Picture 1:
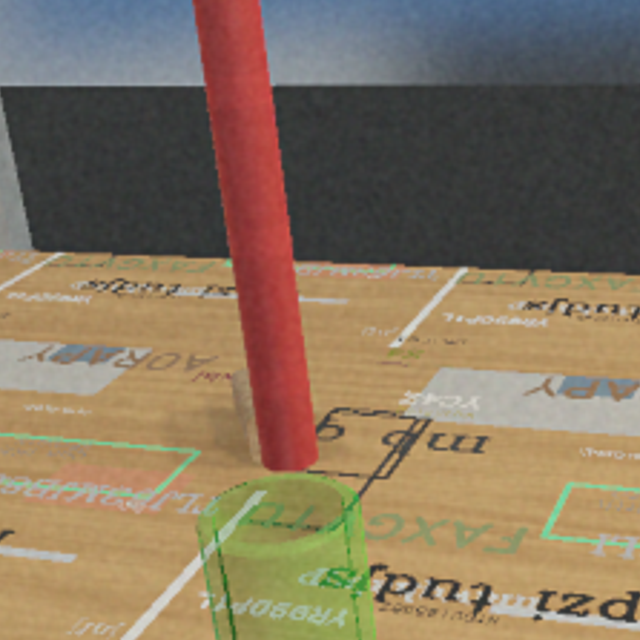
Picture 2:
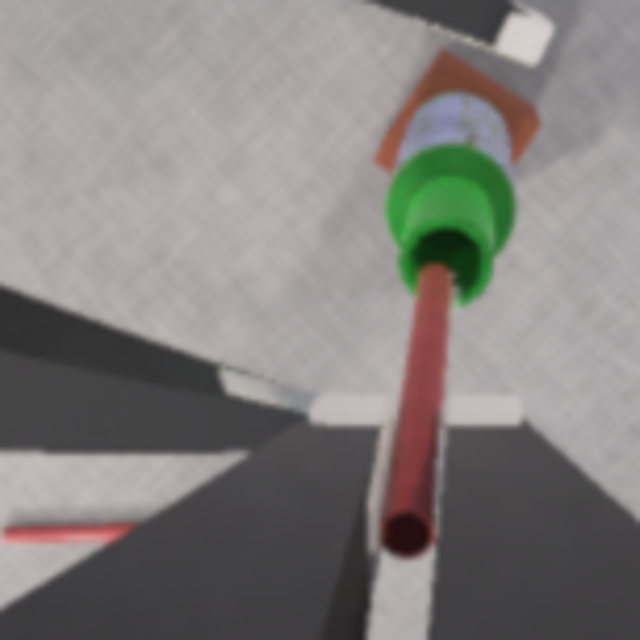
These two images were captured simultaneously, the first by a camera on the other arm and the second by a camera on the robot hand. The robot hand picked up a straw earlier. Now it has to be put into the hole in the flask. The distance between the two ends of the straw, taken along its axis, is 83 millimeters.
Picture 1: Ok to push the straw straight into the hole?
Yes. It's lined up and straight, so guide it straight in.
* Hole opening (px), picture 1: (278, 510)
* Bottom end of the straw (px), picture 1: (290, 459)
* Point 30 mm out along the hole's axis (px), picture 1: (227, 161)
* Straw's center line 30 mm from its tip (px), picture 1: (239, 94)
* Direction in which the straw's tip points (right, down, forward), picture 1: [0.07, 0.91, 0.41]
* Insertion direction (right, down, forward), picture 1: [0.07, 0.91, 0.41]
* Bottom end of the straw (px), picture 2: (435, 281)
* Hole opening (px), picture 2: (446, 263)
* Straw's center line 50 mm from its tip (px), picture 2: (421, 402)
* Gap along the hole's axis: 5.1 mm
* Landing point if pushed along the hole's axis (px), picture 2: (436, 272)
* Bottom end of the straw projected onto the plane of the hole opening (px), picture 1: (298, 513)
